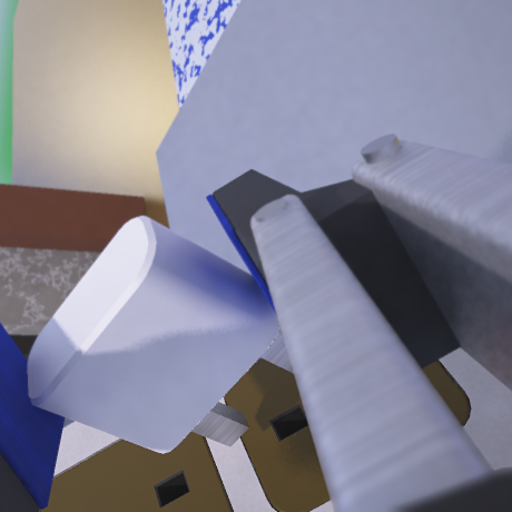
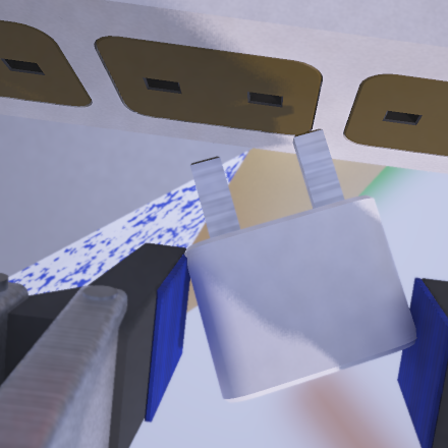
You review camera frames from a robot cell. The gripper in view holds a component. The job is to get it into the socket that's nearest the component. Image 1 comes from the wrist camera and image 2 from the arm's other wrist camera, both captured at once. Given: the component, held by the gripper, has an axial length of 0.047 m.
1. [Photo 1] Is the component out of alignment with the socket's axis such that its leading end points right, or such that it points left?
right
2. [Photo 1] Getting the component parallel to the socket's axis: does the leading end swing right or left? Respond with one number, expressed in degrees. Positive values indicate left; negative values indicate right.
23
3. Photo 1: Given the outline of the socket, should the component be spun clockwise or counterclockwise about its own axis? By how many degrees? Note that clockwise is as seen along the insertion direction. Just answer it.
0 deg
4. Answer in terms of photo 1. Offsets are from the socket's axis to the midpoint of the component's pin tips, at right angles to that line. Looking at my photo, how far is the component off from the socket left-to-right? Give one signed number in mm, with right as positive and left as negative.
-11 mm
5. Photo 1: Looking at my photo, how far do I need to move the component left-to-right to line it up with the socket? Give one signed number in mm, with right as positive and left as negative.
+11 mm
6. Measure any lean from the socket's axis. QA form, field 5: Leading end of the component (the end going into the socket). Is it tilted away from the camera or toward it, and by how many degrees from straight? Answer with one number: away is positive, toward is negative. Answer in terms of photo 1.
-9°
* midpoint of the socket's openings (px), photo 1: (334,397)
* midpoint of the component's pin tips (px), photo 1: (272,395)
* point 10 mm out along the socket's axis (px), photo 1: (319,374)
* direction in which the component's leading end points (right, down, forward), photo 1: [0.80, 0.46, 0.38]
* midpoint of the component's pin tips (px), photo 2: (256,147)
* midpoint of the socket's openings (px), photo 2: (214,92)
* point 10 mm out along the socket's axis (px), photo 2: (206,135)
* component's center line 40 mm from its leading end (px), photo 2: (311,335)
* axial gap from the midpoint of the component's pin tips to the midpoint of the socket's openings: 11 mm
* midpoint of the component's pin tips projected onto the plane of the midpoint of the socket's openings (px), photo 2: (263,100)
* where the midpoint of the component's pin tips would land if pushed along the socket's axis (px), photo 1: (289,420)
